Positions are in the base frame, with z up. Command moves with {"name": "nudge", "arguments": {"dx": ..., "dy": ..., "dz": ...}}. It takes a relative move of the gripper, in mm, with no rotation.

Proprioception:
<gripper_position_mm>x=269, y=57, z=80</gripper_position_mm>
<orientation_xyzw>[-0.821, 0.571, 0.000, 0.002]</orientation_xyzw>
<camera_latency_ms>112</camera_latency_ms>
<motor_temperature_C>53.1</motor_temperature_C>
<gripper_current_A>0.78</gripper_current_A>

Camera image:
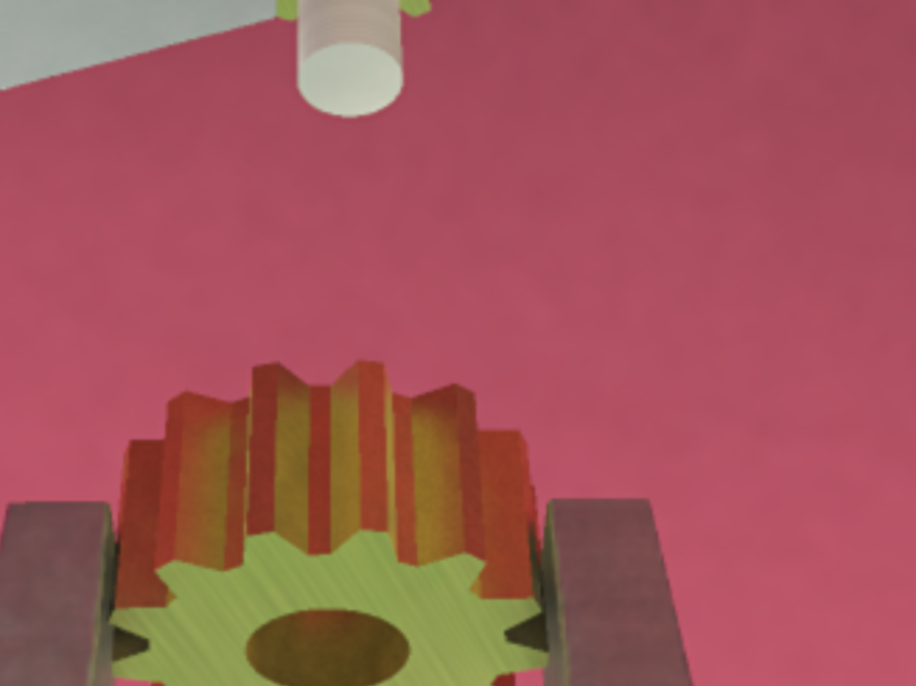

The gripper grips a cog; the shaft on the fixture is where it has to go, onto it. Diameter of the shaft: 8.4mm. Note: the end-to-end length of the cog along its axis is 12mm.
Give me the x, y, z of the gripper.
x=269, y=57, z=80
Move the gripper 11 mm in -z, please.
{"name": "nudge", "arguments": {"dx": 0, "dy": 0, "dz": -11}}
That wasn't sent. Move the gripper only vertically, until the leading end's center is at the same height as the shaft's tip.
{"name": "nudge", "arguments": {"dx": 0, "dy": 0, "dz": -35}}
